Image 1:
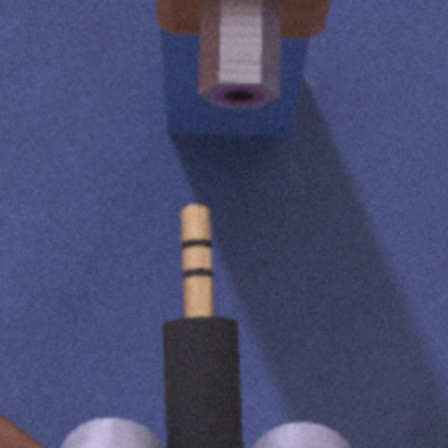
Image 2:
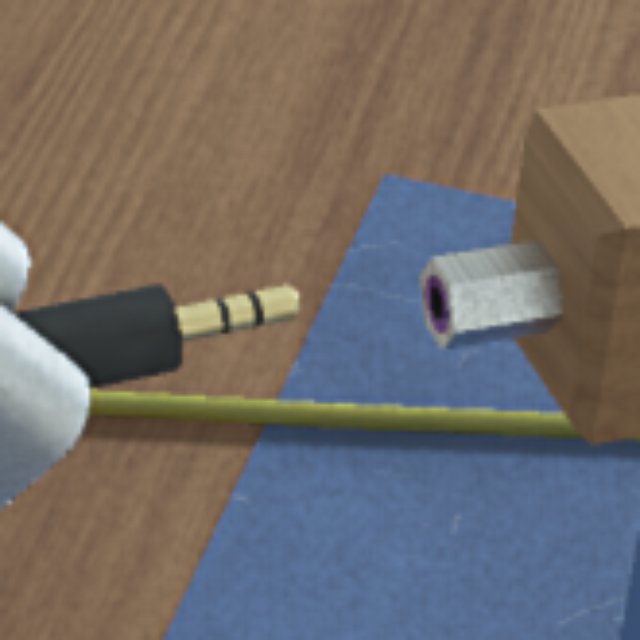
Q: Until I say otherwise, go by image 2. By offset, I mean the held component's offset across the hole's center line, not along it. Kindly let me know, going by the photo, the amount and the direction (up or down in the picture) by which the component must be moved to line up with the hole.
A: Down, 3 mm
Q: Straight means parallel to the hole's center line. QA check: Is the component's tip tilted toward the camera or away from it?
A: The tip is tilted 3° away from the camera.
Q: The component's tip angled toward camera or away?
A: away
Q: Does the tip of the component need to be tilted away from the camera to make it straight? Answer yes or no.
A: no
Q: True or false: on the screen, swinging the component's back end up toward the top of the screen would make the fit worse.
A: False
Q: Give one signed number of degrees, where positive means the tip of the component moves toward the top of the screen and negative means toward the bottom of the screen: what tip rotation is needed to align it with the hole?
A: -2
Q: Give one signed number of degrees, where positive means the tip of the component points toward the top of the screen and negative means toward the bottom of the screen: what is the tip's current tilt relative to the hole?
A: 2
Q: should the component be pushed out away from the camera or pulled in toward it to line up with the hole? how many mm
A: pulled in toward the camera, 4 mm
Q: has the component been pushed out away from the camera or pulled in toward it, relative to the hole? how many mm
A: pushed out away from the camera, 4 mm
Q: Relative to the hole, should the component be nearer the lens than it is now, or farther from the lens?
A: Nearer
